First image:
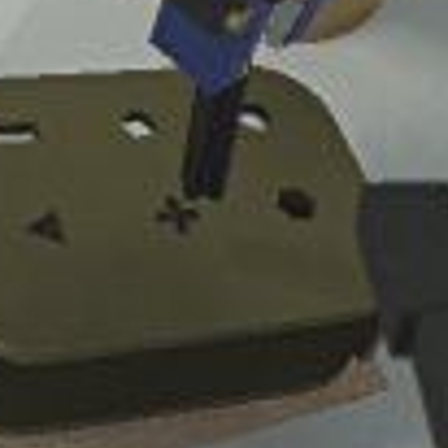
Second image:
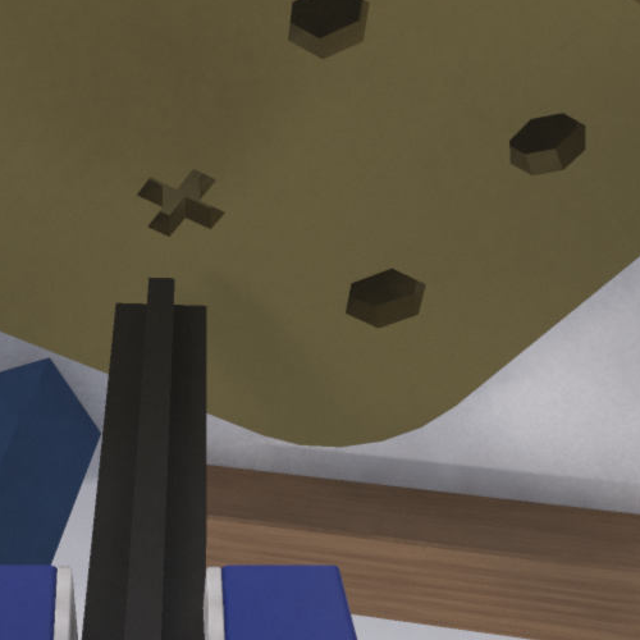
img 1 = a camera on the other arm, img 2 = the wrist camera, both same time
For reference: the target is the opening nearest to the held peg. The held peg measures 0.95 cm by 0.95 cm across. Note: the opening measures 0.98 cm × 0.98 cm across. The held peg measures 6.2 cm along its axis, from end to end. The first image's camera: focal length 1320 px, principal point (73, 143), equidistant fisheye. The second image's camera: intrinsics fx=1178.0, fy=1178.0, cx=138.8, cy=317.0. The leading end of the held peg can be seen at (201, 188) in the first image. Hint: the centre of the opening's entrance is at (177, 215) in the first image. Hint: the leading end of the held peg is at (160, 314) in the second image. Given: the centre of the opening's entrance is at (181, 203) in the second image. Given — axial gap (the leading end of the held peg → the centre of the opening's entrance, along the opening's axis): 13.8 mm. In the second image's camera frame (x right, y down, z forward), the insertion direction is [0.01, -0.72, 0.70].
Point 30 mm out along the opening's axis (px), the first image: (217, 117)
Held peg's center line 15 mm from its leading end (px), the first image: (212, 132)
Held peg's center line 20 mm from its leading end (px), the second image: (154, 447)
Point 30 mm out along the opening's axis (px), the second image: (184, 412)
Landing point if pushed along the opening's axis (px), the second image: (161, 227)
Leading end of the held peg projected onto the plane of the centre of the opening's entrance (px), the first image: (183, 230)
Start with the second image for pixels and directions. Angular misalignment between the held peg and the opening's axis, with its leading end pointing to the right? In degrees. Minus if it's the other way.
1.6
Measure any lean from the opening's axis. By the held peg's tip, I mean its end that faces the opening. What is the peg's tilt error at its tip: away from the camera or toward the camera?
The tip is off by 8.2° away from the camera.
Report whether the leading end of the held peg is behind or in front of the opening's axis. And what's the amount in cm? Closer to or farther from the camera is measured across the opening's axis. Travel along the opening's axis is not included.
0.35 cm behind
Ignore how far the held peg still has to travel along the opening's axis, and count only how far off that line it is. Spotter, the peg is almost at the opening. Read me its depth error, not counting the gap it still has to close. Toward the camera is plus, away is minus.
-3.5 mm
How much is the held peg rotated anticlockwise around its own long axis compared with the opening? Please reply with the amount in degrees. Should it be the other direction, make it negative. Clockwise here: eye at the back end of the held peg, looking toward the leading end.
30.5
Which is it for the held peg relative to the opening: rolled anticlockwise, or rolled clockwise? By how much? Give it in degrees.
30.5° anticlockwise
